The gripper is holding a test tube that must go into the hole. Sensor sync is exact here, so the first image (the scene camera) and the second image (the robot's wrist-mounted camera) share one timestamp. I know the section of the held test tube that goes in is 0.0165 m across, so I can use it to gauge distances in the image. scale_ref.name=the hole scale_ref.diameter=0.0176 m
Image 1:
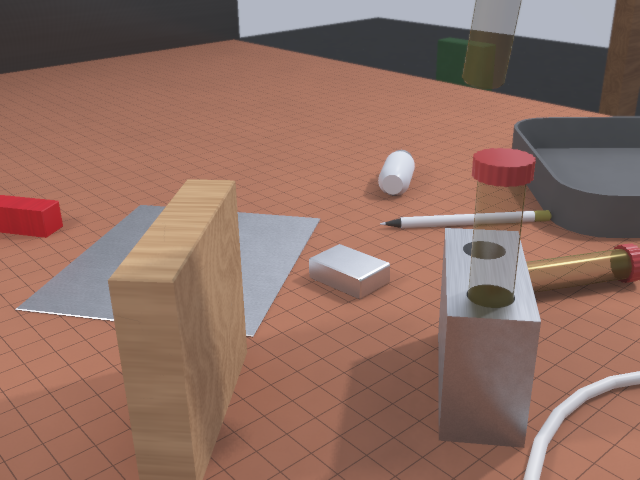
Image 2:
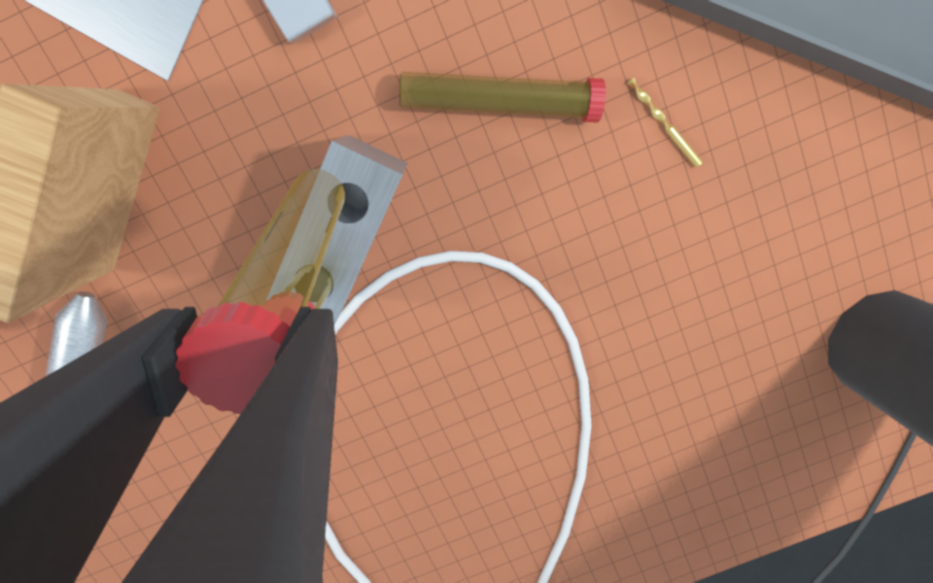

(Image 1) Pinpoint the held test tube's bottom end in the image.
(482, 81)
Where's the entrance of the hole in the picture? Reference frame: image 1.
(484, 250)
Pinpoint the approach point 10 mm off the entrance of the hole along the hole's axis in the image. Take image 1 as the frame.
(486, 228)
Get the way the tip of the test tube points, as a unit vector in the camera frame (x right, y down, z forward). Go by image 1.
[-0.05, 0.81, 0.58]
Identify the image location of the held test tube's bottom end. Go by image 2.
(318, 193)
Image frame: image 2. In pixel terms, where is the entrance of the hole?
(348, 203)
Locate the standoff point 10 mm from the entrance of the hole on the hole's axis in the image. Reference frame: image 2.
(344, 206)
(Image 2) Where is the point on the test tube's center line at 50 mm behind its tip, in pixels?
(286, 260)
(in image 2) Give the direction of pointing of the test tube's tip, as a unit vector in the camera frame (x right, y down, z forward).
[-0.05, -0.48, 0.88]
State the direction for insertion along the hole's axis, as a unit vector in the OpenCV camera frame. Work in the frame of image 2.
[-0.05, -0.30, 0.95]
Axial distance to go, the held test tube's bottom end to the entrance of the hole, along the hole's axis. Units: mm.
67.8 mm
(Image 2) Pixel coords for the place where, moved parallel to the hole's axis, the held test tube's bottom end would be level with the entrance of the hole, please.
(347, 171)
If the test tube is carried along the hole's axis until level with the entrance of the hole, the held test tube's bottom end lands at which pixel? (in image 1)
(470, 237)
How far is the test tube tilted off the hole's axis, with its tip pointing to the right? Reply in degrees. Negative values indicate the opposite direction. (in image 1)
-6
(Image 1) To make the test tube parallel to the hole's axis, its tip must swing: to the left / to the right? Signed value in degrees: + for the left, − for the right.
-6
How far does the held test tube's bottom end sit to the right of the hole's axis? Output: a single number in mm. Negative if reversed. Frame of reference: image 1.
-6.2
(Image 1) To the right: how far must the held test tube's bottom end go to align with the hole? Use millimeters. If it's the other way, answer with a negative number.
+6.2
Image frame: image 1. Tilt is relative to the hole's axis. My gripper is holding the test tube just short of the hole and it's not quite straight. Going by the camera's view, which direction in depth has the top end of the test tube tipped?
Toward the camera
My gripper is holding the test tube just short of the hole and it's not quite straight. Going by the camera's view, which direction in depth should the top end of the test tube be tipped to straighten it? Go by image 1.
Away from the camera
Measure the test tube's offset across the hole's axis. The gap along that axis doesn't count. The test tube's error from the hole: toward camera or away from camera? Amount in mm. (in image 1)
Away from camera, 11.7 mm.
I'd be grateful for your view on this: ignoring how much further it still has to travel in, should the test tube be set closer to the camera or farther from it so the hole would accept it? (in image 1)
closer
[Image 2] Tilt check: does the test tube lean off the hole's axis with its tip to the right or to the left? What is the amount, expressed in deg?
0°
